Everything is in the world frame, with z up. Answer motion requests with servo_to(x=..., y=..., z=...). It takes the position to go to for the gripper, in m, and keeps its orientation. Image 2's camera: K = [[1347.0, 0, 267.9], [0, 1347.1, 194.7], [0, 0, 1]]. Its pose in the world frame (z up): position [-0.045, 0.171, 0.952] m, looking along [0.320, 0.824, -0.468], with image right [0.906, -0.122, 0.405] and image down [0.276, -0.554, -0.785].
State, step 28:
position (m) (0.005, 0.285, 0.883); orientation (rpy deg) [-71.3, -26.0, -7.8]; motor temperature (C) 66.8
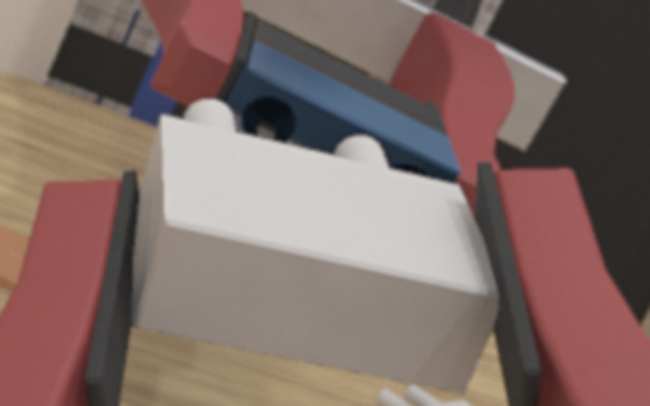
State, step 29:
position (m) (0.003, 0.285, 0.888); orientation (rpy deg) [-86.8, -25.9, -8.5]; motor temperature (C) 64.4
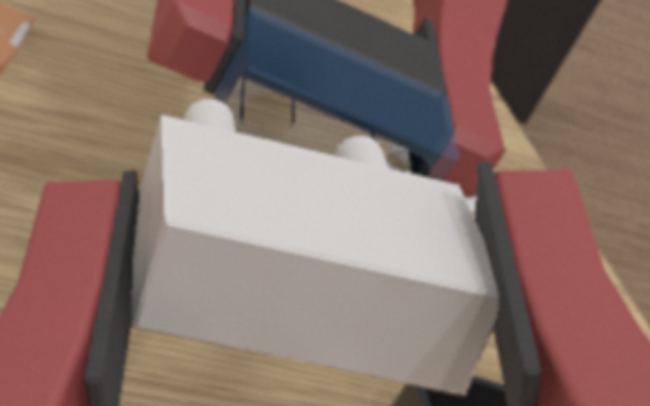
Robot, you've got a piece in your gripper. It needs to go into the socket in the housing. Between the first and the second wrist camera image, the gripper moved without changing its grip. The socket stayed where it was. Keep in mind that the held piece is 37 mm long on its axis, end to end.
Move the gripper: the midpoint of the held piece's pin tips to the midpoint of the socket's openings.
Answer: servo_to(x=0.010, y=0.288, z=0.888)
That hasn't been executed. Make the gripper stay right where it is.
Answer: servo_to(x=0.003, y=0.285, z=0.888)
